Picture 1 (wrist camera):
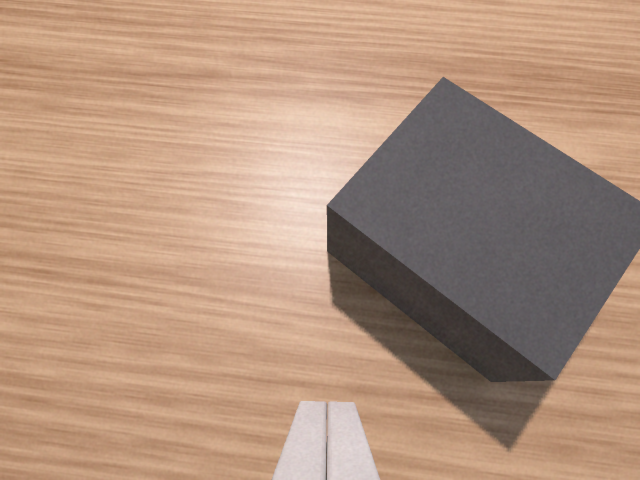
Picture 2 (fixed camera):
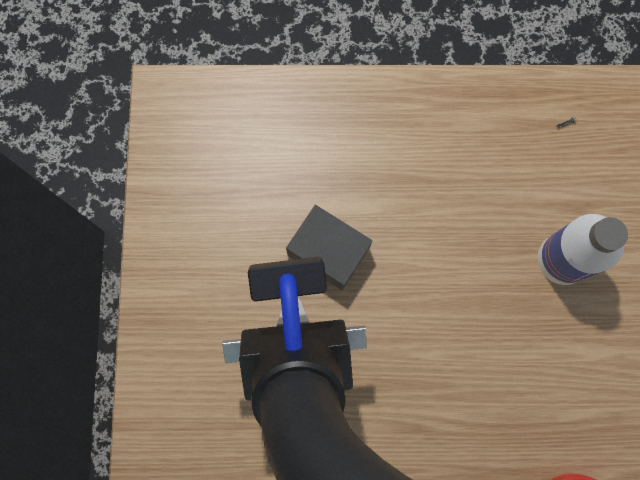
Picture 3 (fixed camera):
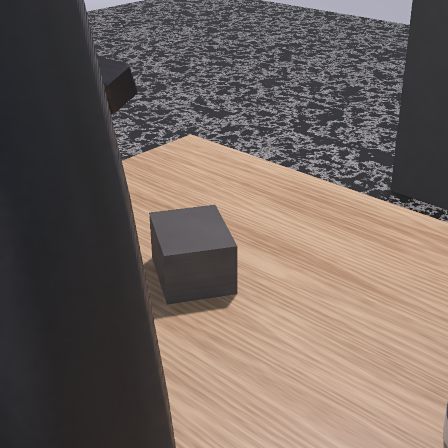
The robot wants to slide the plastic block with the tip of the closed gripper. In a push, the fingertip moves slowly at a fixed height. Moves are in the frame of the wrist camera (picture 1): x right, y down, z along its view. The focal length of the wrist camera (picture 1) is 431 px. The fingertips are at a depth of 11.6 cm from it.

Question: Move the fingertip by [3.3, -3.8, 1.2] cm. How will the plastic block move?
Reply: It slides along with almost no turn.

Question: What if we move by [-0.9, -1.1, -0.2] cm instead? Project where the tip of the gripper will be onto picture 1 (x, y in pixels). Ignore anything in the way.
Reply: [293, 377]

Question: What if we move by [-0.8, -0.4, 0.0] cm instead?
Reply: [295, 404]

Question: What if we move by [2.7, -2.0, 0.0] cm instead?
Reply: [426, 343]

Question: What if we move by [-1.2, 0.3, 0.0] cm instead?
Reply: [281, 429]

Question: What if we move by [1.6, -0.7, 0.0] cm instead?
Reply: [387, 392]

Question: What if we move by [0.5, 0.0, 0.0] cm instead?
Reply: [346, 417]
